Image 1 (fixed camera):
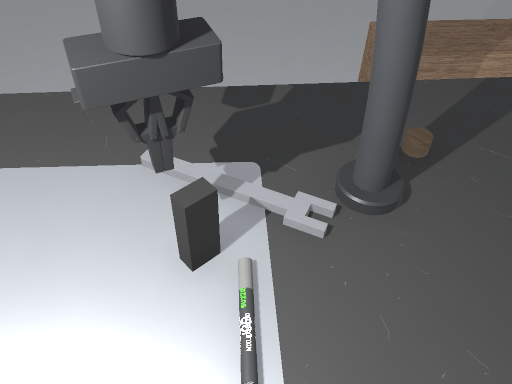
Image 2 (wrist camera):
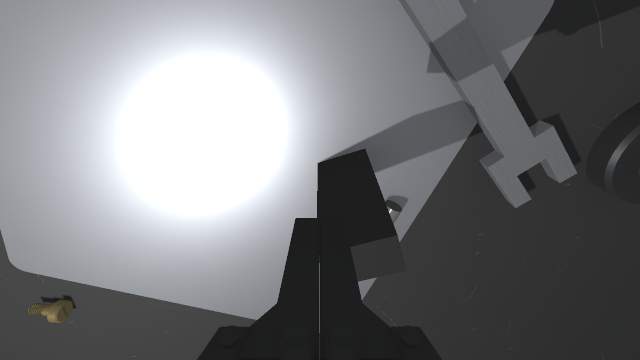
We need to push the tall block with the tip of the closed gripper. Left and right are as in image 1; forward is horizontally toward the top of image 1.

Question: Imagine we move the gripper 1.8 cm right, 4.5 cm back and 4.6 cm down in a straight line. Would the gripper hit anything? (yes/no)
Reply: yes
